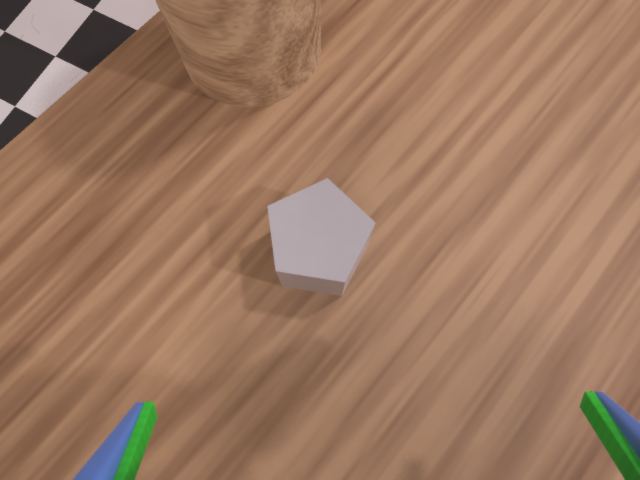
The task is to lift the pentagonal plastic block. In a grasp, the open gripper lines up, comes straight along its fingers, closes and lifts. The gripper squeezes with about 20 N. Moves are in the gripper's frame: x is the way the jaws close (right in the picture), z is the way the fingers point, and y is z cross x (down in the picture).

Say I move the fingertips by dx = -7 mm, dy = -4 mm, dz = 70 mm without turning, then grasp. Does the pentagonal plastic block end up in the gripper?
Yes

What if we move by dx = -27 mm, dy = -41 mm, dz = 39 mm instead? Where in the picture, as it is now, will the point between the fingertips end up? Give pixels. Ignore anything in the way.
(252, 175)

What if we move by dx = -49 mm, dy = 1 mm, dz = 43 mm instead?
(196, 300)

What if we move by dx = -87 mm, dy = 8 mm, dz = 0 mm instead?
(2, 436)

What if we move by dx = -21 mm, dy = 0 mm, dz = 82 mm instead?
(291, 236)

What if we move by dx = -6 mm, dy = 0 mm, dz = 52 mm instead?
(333, 278)

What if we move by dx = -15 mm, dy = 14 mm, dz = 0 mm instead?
(305, 445)

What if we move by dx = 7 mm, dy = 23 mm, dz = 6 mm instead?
(388, 446)
